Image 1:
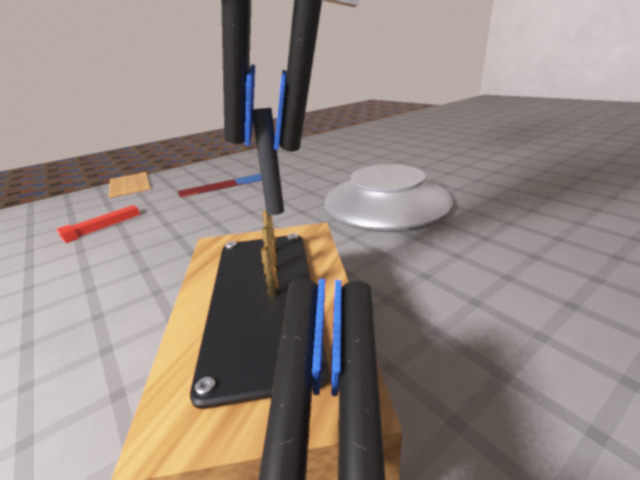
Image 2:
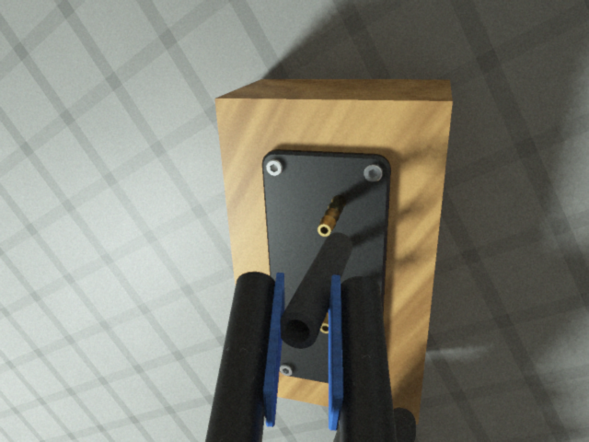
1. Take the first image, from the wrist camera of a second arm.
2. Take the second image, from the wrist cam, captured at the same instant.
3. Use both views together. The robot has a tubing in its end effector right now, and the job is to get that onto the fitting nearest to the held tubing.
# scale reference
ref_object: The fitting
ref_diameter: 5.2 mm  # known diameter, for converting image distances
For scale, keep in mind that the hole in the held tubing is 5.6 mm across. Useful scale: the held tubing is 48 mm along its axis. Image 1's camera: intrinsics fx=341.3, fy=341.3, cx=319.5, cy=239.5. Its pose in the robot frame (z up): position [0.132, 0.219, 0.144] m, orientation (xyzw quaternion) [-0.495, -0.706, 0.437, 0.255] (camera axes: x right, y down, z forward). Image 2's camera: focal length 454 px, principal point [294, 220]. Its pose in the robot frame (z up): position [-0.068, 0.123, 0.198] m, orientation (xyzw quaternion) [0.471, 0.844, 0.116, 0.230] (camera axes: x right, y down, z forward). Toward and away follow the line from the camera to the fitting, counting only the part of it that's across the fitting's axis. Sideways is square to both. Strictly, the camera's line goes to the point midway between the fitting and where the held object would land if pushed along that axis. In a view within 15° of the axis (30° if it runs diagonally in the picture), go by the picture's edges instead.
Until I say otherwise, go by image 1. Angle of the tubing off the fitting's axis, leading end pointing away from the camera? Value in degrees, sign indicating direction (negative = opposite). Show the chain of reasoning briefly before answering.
Leading end at [275, 212]
30 mm back along its center line: [267, 150]
If it were straight, that would be at [266, 151]
The difference has a component of 1.4 px away from the camera
At about 0.55 px/mm, that's 1.4 / 0.55 = 2.5 mm
Its tail end leans asin(2.5 / 30) = 5° that way, so its leading end points towards the camera
So: -5
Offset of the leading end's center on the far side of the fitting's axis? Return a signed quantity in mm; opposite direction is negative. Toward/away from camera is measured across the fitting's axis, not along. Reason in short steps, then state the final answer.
Image 1: leading end at [275, 212], fitting at [266, 211]
Image 2: leading end at [338, 245], fitting at [324, 230]
Let g be the gap along the axis, d the offset away from image 1's camera, and s the offset to the right in image 1
s ≈ 4.4 mm
In image 1 it looks -1.1 mm out along the axis: 0.92 g + 0.4 d - 0.01 s = -1.1
In image 2 it looks 2.1 mm out along the axis: 0.48 g - 0.77 d - 0.41 s = 2.1
Solving: g = 0.8 mm, d = -4.6 mm
So: -4.6
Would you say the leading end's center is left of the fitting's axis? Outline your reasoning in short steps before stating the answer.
Leading end at [275, 212], fitting at [266, 211]
Gap along the axis ≈ 0.8 mm
Pushed straight on, it lands at [275, 213]
Its miss has a component of 9.0 px right
Scale that way ≈ 2.03 px/mm
Offset = 9.0 / 2.03 = 4.4 mm
So: No
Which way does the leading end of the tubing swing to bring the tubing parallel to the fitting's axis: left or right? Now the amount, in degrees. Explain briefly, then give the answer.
Leading end at [275, 212]
30 mm back along its center line: [267, 150]
If it were straight, that would be at [266, 151]
The difference has a component of 0.9 px right
At about 2.23 px/mm, that's 0.9 / 2.23 = 0.4 mm
Its tail end leans asin(0.4 / 30) = 1° that way, so its leading end points left
So: Right, 1 degree
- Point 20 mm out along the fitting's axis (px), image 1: [260, 172]
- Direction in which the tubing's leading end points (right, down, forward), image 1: [0.07, 0.91, 0.41]
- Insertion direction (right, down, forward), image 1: [0.07, 0.87, 0.49]
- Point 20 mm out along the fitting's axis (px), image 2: [307, 262]
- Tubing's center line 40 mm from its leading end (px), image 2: [306, 312]
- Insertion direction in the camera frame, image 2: [0.28, -0.41, 0.87]
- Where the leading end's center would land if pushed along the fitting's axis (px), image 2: [339, 244]
